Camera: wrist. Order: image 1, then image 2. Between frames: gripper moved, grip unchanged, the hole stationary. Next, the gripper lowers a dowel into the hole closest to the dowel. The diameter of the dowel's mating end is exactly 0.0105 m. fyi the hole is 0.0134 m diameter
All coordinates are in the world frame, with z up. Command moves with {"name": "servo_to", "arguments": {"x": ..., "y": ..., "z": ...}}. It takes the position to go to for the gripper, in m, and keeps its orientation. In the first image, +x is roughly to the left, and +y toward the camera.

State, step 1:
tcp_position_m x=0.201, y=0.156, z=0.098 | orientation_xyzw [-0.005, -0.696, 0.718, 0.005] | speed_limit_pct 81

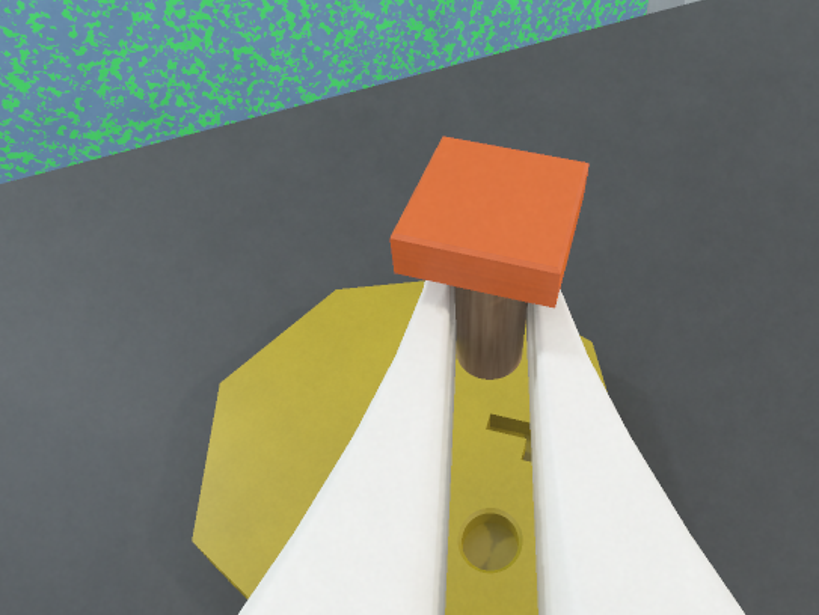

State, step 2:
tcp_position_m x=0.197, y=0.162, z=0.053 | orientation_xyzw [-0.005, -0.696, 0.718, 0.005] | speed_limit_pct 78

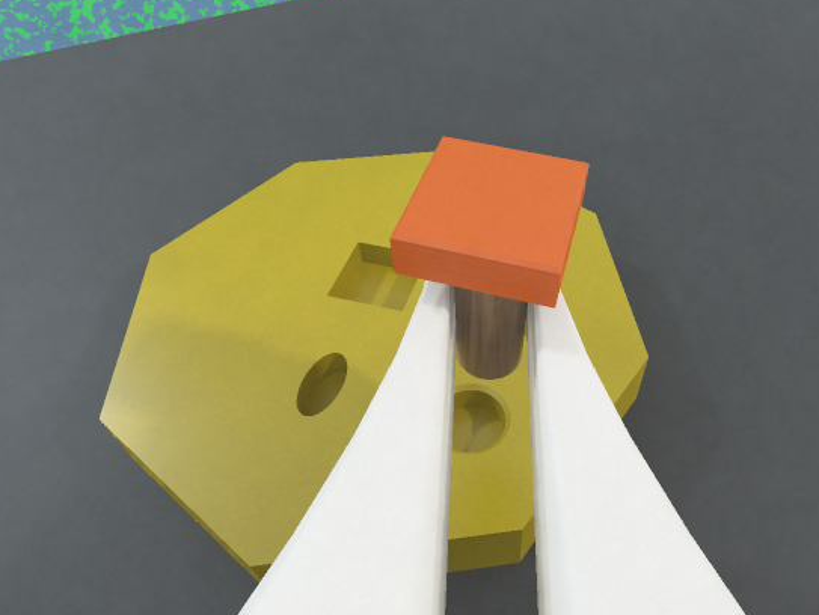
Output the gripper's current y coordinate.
0.162

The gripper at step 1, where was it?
x=0.201, y=0.156, z=0.098

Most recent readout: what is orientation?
[-0.005, -0.696, 0.718, 0.005]
